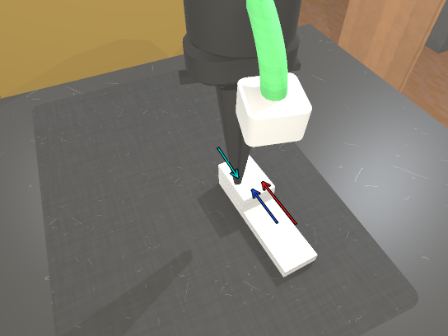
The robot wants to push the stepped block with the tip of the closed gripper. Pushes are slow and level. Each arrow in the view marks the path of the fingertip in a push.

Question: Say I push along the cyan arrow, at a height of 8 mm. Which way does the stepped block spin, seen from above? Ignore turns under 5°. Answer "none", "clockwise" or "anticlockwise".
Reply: none
